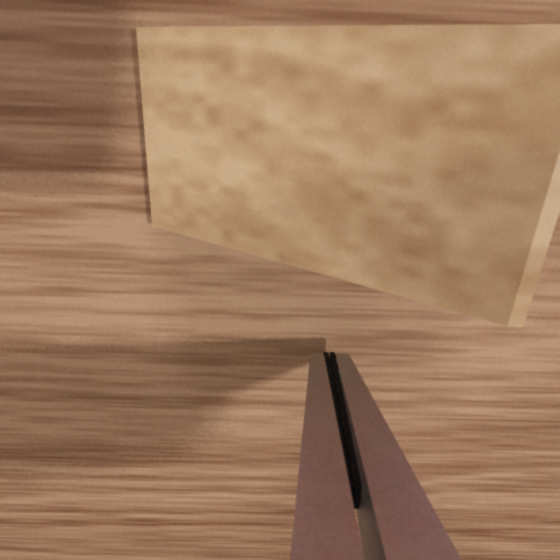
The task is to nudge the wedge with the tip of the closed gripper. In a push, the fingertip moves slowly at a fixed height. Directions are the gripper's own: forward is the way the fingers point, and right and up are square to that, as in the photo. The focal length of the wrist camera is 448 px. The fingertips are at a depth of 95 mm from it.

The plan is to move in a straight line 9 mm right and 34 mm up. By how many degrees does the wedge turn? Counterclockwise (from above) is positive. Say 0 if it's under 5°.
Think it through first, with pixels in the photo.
The push goes from (328, 360) to (383, 200).
In the photo, it goes mostly up.
The center of mass is at (353, 153). Projected to the push's height, it's at (347, 147).
The push's line passes right of the center of mass.
Pushing up, right of the center of mass, turns it counterclockwise.
Answer: 12

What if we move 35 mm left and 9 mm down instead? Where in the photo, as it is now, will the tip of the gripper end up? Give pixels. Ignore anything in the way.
(167, 398)

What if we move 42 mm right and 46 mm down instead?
(485, 508)
